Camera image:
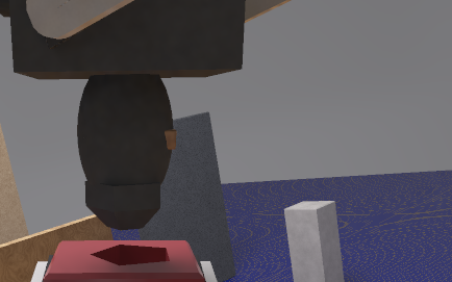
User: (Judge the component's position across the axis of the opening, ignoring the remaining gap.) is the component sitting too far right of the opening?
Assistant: no
